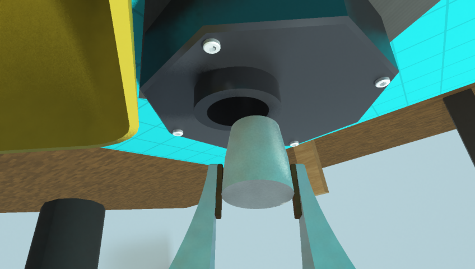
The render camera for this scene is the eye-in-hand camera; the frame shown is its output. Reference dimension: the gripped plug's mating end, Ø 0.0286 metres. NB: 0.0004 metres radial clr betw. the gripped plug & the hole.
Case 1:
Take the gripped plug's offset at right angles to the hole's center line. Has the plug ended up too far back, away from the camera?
Yes
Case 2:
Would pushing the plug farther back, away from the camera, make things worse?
Yes
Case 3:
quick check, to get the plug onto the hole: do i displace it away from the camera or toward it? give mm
toward the camera, 6.9 mm
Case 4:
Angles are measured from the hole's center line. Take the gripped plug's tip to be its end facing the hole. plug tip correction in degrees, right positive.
-2
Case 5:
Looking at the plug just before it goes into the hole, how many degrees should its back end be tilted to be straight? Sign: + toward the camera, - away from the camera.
-13°
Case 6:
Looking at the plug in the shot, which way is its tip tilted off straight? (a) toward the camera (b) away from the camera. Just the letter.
b
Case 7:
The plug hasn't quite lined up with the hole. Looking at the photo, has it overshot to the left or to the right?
It has overshot to the right.
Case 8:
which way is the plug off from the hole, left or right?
right
